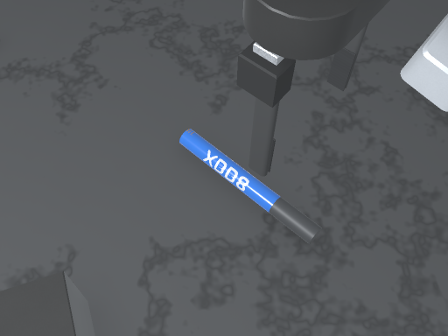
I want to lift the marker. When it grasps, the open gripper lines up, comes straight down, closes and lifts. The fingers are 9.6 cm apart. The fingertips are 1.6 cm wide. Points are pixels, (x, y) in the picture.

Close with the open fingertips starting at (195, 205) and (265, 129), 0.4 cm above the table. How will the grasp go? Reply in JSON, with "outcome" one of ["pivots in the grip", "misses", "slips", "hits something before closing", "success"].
{"outcome": "success"}
